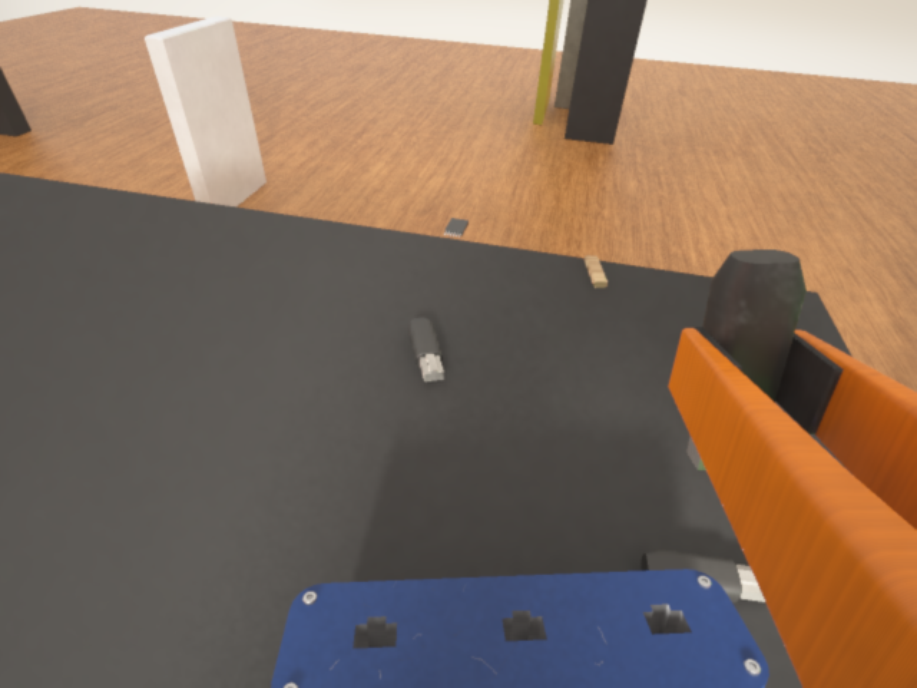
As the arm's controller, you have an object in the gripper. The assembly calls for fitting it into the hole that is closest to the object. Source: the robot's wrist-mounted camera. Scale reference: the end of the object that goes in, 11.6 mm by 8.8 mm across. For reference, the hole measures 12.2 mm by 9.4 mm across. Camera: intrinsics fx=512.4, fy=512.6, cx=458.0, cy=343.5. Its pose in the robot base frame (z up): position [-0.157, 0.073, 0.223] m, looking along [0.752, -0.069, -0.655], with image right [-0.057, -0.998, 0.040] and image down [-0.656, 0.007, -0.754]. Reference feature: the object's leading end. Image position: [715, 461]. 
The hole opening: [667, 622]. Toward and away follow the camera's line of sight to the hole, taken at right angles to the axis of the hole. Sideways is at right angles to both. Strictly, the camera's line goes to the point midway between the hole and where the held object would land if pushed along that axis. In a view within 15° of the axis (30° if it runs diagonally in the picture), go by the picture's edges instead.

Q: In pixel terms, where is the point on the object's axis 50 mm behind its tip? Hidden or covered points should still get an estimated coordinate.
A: [761, 268]
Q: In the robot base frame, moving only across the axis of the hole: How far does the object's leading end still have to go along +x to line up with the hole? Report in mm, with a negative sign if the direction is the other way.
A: -1.6
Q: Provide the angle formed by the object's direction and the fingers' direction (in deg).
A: 90 degrees
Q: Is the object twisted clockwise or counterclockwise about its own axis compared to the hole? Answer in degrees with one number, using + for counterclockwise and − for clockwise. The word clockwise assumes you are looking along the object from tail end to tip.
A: -3
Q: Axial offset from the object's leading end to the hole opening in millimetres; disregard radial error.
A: 60.0 mm
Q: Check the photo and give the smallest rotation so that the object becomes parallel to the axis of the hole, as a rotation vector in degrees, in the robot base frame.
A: [4, 0, -1]
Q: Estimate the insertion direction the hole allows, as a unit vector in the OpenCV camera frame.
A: [-0.03, 0.89, 0.46]
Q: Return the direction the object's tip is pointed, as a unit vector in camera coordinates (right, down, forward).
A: [0.04, 0.89, 0.46]
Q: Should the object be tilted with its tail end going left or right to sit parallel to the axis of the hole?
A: Right
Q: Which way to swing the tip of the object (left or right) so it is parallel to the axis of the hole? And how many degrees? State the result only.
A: Left, 3 degrees
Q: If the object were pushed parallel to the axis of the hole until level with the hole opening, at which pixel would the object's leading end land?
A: [664, 617]
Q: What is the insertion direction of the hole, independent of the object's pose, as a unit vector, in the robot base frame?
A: [-0.24, 0.00, -0.97]
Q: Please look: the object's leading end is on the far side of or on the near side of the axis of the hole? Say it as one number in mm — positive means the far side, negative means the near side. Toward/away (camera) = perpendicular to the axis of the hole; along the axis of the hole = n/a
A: 1.3
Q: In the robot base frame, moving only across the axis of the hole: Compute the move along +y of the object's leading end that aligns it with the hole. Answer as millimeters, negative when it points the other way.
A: 0.0
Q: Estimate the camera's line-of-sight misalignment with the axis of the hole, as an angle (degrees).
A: 40 degrees
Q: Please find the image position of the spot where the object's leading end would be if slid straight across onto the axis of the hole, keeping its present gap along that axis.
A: [718, 465]
